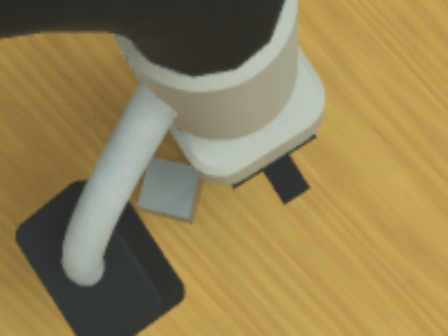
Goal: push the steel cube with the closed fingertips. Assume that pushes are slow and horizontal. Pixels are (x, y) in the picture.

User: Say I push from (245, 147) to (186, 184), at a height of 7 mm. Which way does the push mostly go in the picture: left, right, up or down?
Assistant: left

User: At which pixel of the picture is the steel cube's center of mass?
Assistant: (172, 190)

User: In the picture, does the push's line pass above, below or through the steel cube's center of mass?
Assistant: Through it

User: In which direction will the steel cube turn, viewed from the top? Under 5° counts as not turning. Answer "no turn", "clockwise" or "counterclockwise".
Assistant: no turn
